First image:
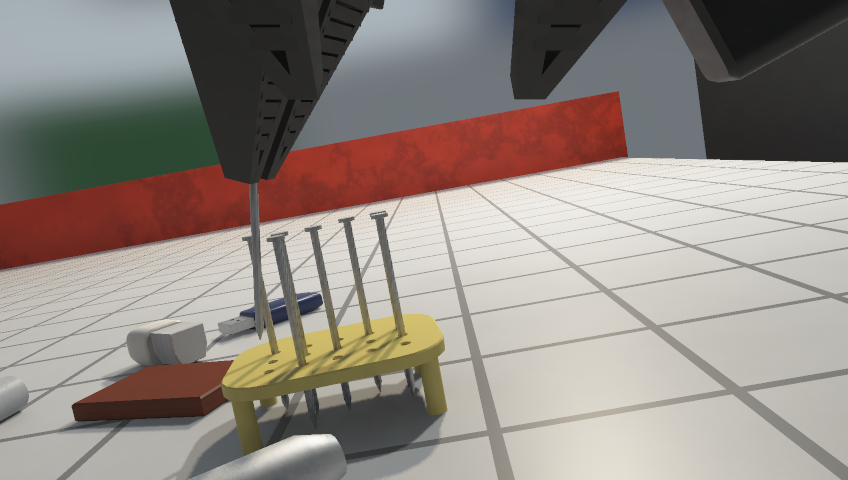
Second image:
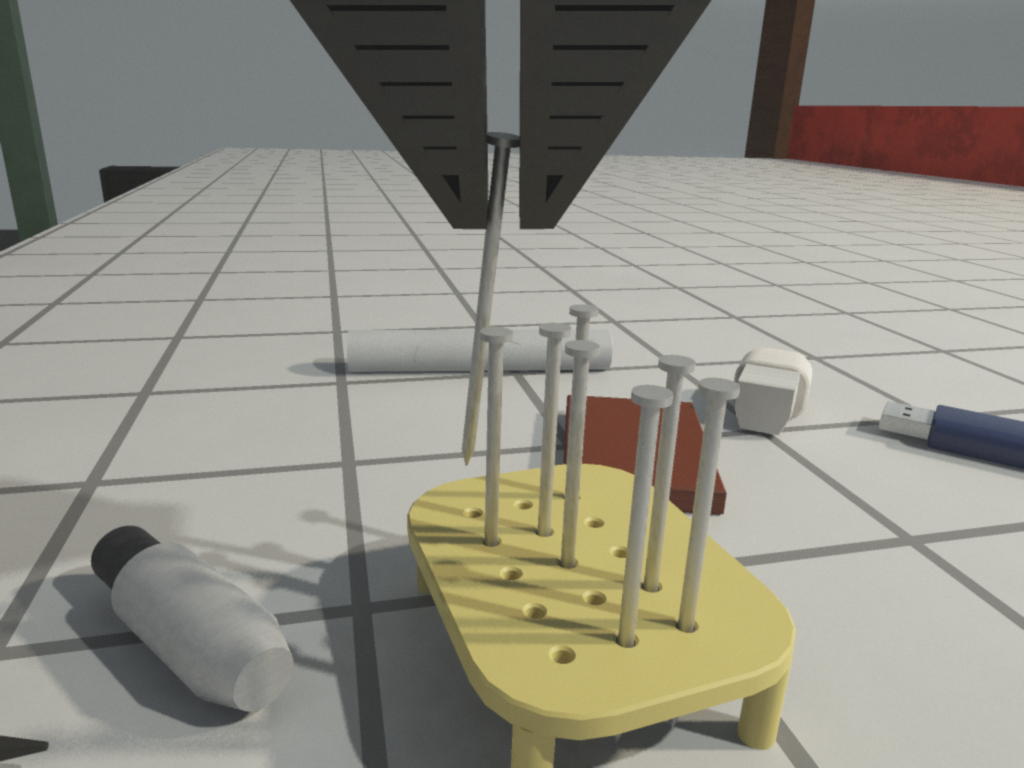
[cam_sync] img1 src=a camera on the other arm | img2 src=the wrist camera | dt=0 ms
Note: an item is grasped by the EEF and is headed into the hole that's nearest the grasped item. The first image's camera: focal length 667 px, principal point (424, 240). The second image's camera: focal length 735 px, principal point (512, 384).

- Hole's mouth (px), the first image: (267, 372)
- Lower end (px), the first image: (260, 339)
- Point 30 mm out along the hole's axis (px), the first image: (242, 256)
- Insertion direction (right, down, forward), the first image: [0.18, 0.98, 0.13]
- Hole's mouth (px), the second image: (473, 512)
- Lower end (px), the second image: (466, 465)
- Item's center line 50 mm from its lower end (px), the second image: (503, 140)
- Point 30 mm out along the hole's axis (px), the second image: (476, 336)
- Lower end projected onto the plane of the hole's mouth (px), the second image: (465, 514)
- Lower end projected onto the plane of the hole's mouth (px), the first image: (267, 373)
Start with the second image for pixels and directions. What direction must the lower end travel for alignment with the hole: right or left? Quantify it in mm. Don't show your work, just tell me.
Right, 1.2 mm
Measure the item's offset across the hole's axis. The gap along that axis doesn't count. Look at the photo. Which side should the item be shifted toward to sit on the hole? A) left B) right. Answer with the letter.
B
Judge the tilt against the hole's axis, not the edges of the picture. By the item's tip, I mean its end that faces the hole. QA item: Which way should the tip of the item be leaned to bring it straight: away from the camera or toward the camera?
The tip should be leaned 8° toward the camera.
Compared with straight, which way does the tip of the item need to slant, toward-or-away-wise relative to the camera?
Toward the camera
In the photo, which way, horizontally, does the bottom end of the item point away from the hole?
Left
